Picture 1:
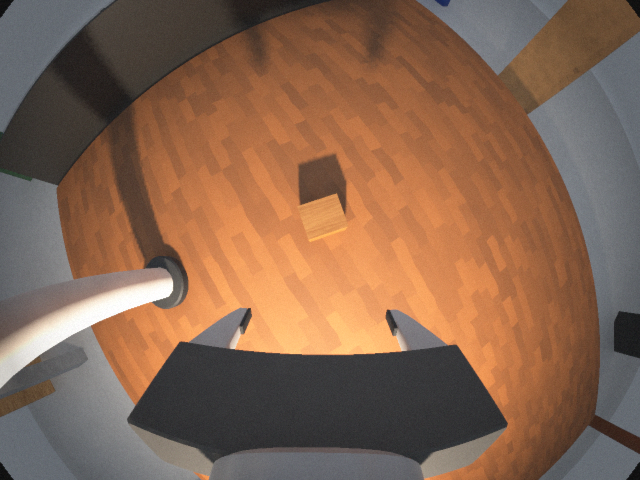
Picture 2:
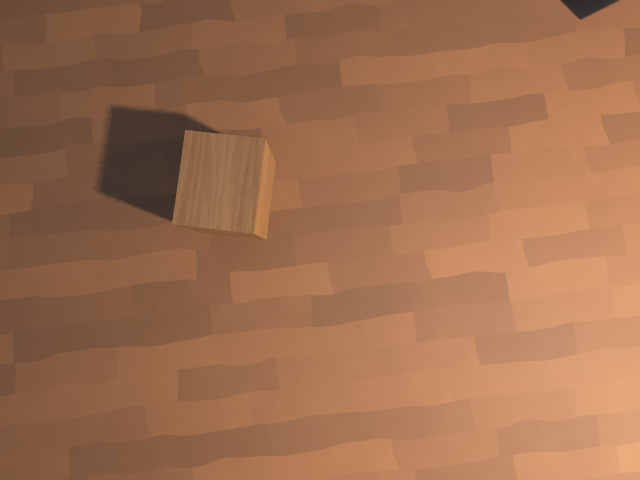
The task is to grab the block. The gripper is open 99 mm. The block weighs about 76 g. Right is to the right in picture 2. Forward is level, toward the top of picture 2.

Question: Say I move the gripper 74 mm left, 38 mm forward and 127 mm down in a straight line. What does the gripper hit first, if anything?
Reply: Nothing
